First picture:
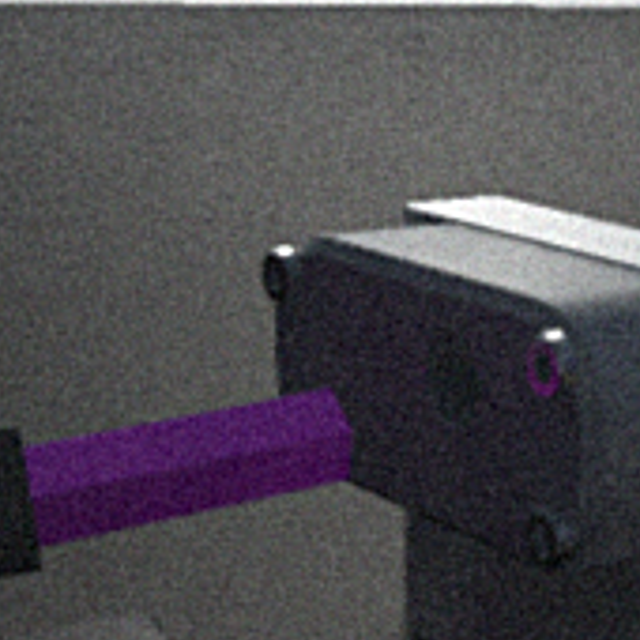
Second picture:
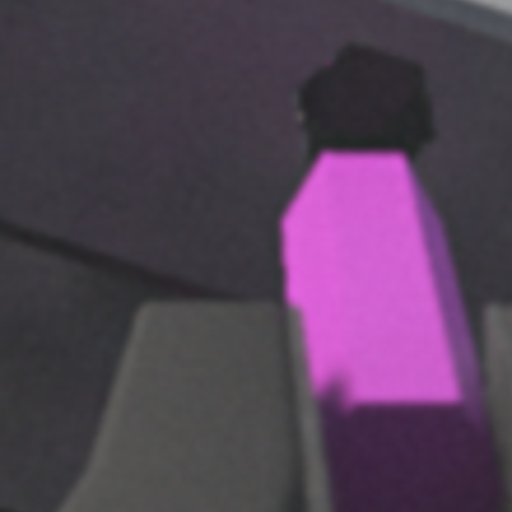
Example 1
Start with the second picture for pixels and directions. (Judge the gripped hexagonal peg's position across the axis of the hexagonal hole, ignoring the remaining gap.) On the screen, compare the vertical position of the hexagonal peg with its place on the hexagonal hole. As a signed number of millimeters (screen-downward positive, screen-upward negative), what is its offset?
+4.1 mm

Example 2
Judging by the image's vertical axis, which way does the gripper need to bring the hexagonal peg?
Up

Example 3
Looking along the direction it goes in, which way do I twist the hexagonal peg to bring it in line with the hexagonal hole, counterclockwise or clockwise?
Twist it 18° clockwise.

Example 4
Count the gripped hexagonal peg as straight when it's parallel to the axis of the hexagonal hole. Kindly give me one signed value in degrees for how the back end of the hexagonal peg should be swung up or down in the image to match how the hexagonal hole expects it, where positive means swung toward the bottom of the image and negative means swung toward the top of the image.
-2°

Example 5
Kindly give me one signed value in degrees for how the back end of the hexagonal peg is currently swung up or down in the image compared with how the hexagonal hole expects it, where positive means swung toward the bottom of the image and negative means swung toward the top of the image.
+2°

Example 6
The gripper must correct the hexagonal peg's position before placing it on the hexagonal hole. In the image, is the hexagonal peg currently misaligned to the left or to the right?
To the left

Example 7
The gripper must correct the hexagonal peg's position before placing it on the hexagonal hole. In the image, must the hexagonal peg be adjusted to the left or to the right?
To the right
